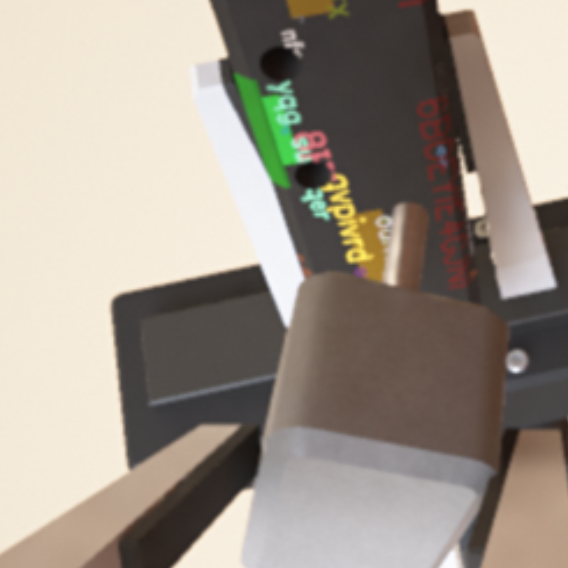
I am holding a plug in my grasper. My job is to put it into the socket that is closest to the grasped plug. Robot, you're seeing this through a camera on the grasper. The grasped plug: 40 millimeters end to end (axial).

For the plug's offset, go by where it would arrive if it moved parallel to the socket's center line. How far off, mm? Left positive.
-9.6 mm
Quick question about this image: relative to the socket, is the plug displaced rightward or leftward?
It's displaced rightward.
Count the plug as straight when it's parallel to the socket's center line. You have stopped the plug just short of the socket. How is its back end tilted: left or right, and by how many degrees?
Left, 15°
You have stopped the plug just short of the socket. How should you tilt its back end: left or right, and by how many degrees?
Right, 15°
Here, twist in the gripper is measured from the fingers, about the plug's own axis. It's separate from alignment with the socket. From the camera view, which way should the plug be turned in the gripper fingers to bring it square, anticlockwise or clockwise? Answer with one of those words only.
anticlockwise
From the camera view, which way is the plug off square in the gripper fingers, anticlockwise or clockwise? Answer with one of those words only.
clockwise
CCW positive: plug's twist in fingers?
-21°
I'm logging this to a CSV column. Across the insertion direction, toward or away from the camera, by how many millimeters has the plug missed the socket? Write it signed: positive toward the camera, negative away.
-3.2
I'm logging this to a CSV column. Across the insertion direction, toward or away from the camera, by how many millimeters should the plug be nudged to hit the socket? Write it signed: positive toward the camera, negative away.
3.2
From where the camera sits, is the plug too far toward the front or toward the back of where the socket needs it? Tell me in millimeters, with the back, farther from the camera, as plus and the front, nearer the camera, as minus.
+3.2 mm
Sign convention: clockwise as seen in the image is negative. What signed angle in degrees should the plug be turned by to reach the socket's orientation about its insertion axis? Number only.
21
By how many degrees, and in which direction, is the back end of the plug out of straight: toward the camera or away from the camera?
5°, away from the camera
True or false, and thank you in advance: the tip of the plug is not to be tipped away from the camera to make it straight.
False
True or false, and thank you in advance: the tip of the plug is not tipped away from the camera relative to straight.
True
